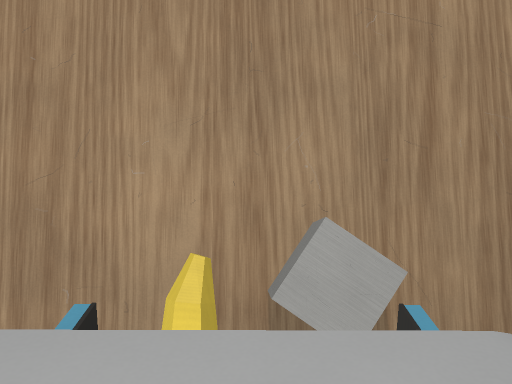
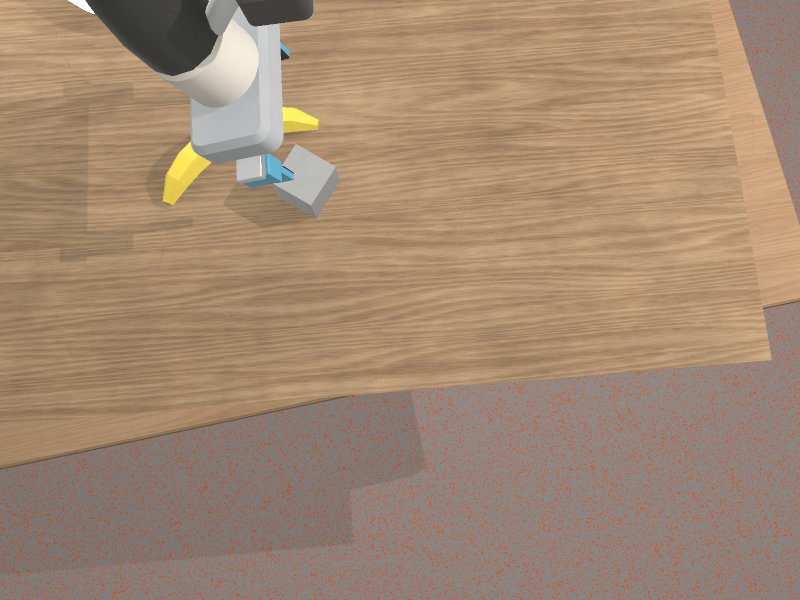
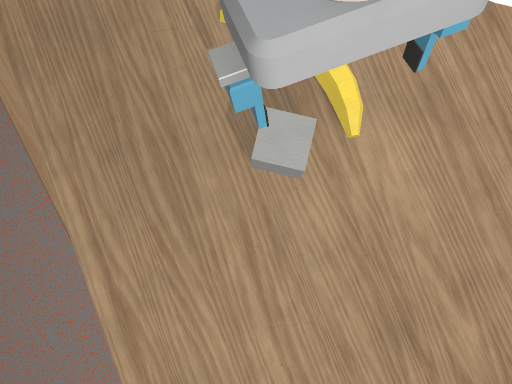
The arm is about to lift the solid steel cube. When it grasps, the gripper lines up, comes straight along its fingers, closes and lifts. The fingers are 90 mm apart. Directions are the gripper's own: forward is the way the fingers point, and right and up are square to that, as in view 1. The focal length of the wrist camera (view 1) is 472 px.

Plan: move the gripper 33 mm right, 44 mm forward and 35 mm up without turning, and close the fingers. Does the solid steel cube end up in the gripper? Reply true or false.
false

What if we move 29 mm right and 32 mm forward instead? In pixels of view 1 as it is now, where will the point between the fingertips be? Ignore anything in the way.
(328, 280)

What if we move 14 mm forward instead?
(248, 303)

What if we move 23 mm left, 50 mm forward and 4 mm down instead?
(192, 270)

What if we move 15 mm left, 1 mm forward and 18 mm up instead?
(196, 266)

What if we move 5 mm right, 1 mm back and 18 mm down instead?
(262, 379)
